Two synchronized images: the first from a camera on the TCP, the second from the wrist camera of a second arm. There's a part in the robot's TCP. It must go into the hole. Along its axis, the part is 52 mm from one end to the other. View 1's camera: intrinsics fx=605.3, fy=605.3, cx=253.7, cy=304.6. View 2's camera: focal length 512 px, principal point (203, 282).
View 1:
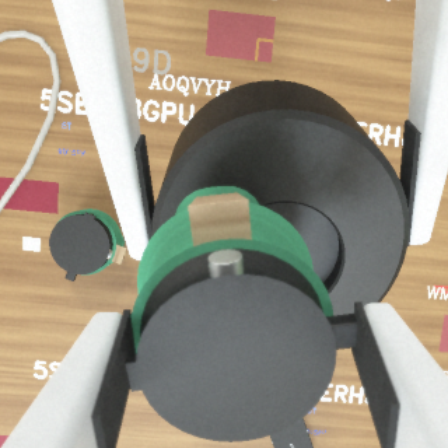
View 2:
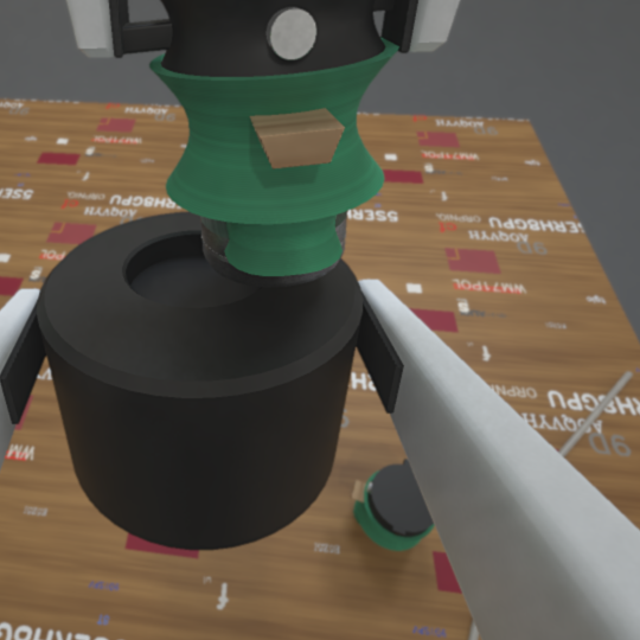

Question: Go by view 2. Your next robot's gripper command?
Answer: Tilt the part's rear end 4° to the right, pivoting on its tip. Move the part 17.2 mm to the left and 4.0 mm further from the camera. Then slide it straight in.
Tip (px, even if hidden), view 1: (222, 255)
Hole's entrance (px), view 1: (283, 260)
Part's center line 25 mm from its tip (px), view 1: (228, 298)
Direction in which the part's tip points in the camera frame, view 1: [-0.10, -0.48, 0.87]
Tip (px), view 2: (272, 250)
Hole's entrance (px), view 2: (197, 264)
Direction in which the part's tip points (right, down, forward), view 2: [0.09, 0.84, 0.54]
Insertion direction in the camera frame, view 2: [0.02, 0.84, 0.54]
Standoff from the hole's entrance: 6.2 mm
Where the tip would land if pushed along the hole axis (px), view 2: (271, 274)
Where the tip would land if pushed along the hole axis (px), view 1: (222, 246)
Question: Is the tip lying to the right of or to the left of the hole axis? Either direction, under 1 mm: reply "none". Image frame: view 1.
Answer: Left
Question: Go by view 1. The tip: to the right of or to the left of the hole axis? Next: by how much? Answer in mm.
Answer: 16.7 mm left
